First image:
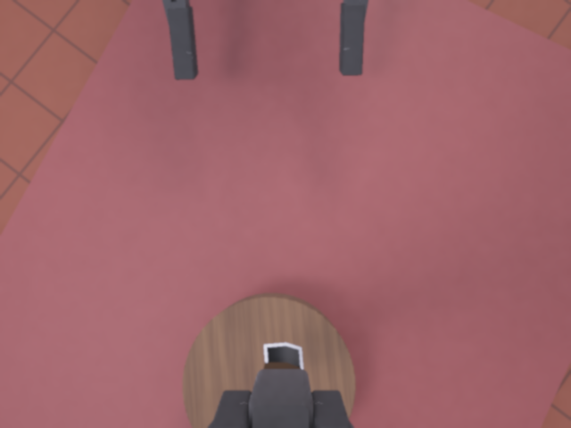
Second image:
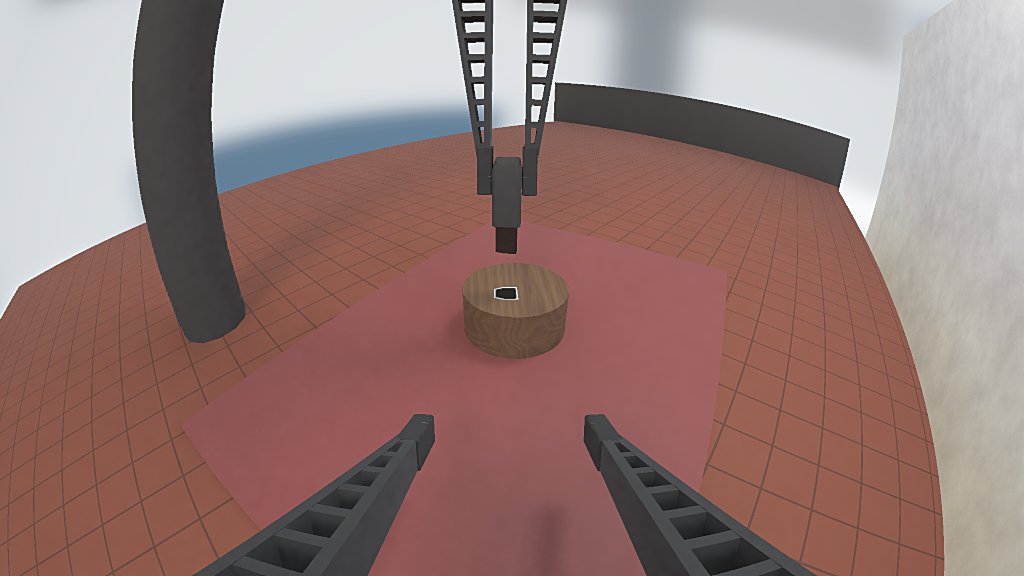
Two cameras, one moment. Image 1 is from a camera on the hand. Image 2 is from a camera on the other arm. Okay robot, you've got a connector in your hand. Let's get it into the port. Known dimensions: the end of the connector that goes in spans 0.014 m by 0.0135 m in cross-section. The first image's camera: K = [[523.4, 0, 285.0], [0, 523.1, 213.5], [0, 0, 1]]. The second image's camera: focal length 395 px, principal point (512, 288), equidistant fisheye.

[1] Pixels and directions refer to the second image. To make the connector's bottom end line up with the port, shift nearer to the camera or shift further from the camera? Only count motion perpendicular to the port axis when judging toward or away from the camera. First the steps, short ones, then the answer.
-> Tip at (506, 249), port at (505, 293)
Gap along the axis ≈ 32.9 mm
Pushed straight in, it lands at (505, 292)
Its miss has a component of 0.5 px further from the camera
Scale that way ≈ 0.75 px/mm
Offset = 0.5 / 0.75 = 0.7 mm
=> Nearer
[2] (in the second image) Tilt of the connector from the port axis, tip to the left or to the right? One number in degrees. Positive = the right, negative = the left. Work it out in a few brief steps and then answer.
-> Tip at (506, 249)
50 mm back along its center line: (507, 173)
If it were straight, that would be at (507, 173)
The difference has a component of 0.1 px to the left
At about 1.68 px/mm, that's 0.1 / 1.68 = 0.1 mm
Its rear end leans asin(0.1 / 50) = 0° that way
=> 0
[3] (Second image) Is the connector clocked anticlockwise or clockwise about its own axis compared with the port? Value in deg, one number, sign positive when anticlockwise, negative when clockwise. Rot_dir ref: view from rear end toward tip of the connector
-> -5
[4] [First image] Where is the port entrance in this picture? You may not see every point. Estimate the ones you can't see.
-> (284, 362)
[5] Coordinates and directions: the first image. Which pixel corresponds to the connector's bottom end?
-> (283, 381)
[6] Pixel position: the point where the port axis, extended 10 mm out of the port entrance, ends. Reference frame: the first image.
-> (283, 367)
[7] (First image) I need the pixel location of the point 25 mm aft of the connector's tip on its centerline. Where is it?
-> (282, 398)
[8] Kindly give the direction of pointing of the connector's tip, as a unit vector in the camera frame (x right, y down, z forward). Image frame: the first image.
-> [0.01, 0.10, 1.00]
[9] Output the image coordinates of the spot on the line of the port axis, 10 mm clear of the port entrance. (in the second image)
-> (506, 280)
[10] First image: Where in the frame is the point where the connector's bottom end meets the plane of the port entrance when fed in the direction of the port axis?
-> (284, 364)
